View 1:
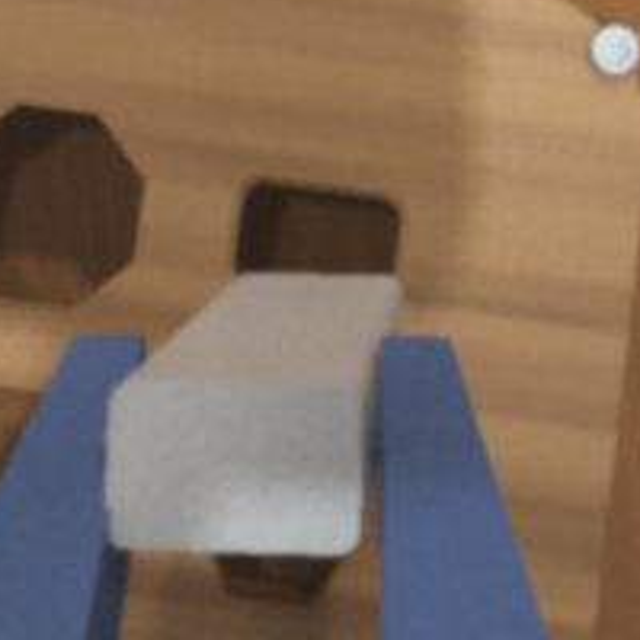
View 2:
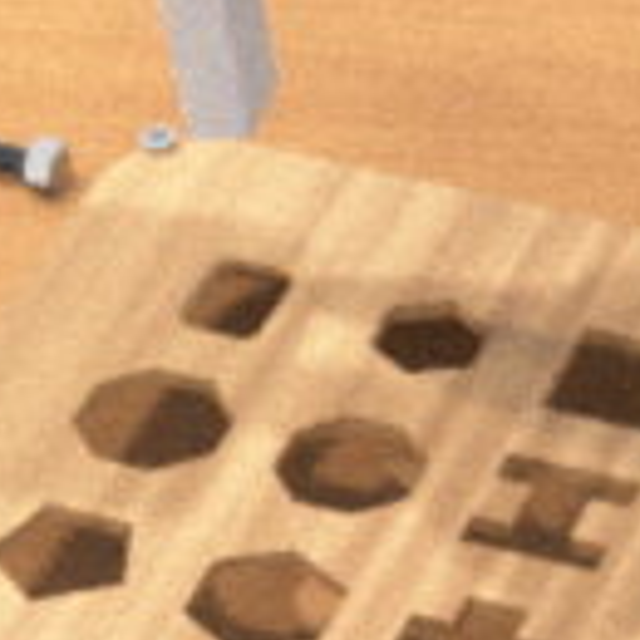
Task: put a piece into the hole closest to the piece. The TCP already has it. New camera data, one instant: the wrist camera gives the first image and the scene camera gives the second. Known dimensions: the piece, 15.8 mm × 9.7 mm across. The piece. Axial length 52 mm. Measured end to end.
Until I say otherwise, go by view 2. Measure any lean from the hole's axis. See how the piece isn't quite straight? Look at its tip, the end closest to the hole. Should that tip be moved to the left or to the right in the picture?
Left

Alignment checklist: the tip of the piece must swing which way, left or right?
left

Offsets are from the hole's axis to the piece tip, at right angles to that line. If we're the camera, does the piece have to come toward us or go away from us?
toward us

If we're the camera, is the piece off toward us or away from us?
away from us

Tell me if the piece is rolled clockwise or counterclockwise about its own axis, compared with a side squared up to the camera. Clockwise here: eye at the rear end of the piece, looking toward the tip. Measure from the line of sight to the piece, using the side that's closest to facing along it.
clockwise

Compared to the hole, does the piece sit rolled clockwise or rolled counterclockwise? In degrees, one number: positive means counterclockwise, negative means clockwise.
7

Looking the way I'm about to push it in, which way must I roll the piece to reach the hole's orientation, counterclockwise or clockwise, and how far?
Clockwise, 7°.
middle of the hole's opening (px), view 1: [316, 247]
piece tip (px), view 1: [316, 329]
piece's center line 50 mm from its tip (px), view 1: [238, 457]
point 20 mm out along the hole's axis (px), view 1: [306, 292]
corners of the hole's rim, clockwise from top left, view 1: [244, 181], [403, 203], [389, 313], [228, 290]
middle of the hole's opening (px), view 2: [239, 294]
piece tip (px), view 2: [233, 106]
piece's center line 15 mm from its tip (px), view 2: [216, 18]
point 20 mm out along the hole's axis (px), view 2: [233, 182]
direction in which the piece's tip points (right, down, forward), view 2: [0.12, 0.71, 0.70]
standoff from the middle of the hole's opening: 32.1 mm
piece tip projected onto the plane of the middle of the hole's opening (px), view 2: [244, 288]
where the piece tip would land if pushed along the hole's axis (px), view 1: [330, 249]

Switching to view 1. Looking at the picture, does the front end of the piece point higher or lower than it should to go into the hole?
lower

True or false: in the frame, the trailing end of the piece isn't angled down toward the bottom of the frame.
True
